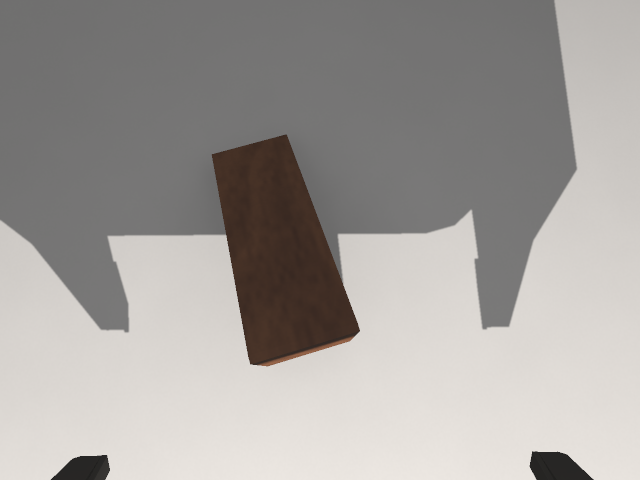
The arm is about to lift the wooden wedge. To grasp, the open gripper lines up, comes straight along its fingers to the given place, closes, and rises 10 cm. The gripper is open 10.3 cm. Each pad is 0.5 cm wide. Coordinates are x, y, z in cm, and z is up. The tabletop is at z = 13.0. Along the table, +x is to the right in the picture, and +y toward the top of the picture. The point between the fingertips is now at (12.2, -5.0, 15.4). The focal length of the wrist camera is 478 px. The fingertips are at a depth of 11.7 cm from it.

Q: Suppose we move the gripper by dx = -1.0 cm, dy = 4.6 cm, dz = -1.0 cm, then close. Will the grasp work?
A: Yes
